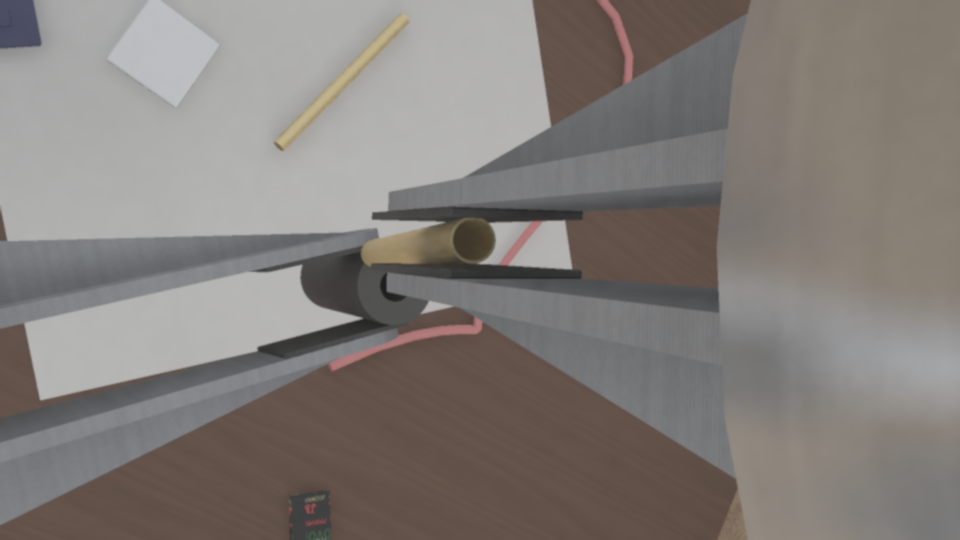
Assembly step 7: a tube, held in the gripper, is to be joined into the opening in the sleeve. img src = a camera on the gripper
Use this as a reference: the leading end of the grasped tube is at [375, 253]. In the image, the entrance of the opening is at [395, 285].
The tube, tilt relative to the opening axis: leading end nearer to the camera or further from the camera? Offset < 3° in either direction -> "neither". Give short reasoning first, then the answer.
Leading end at [375, 253]
50 mm back along its center line: [413, 248]
If it were straight, that would be at [458, 257]
The difference has a component of 44.1 px nearer to the camera
At about 4.78 px/mm, that's 44.1 / 4.78 = 9.2 mm
Its back end leans asin(9.2 / 50) = 11° that way, so its leading end points further from the camera
Answer: Further
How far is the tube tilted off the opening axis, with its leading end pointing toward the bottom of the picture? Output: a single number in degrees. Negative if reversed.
1
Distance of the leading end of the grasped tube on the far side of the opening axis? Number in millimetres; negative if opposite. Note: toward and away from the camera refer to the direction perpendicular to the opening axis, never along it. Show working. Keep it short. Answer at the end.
Leading end at [375, 253], opening at [395, 285]
Gap along the axis ≈ 0.8 mm
Pushed straight in, it lands at [374, 253]
Its miss has a component of 24.6 px nearer to the camera
Scale that way ≈ 3.85 px/mm
Offset = 24.6 / 3.85 = 6.4 mm
Answer: -6.4
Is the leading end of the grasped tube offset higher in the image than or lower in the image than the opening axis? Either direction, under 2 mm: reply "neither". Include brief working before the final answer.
Leading end at [375, 253], opening at [395, 285]
Gap along the axis ≈ 0.8 mm
Pushed straight in, it lands at [374, 253]
Its miss has a component of 29.7 px toward the top of the picture
Scale that way ≈ 4.07 px/mm
Offset = 29.7 / 4.07 = 7.3 mm
Answer: Higher
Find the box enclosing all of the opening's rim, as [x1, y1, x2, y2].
[380, 269, 411, 301]
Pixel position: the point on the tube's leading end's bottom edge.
[373, 267]
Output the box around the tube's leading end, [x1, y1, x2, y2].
[361, 239, 388, 267]
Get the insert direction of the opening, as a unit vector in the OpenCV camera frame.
[-0.43, -0.03, 0.90]
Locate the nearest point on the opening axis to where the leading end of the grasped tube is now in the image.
[396, 285]
